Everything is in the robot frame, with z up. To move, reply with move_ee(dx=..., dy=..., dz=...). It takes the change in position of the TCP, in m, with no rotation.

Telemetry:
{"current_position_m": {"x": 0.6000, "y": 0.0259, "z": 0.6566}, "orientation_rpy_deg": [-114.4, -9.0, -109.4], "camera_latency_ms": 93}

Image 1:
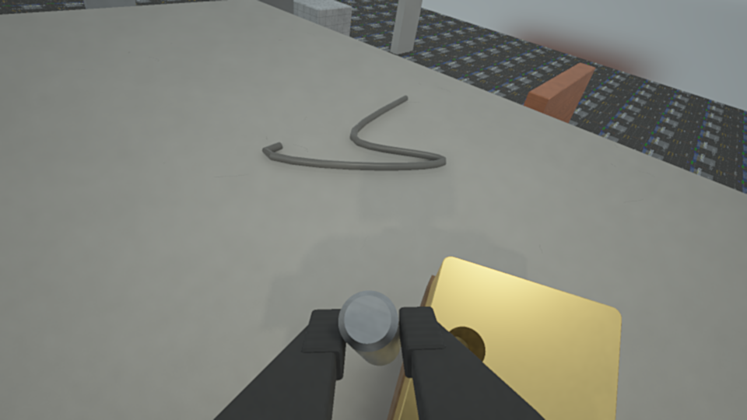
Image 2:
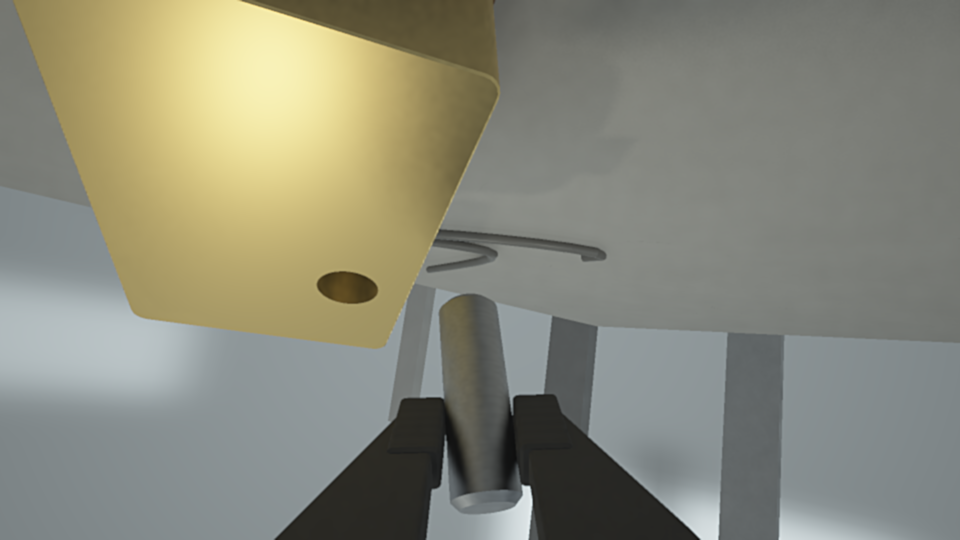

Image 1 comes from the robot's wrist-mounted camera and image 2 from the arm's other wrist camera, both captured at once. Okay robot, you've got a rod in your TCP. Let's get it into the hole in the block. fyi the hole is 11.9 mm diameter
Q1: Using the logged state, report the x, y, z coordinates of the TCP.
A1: {"x": 0.6000, "y": 0.0259, "z": 0.6566}
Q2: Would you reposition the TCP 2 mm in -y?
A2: move_ee(dx=0.0000, dy=-0.0020, dz=0.0000)
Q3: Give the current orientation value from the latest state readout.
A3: [-114.4, -9.0, -109.4]
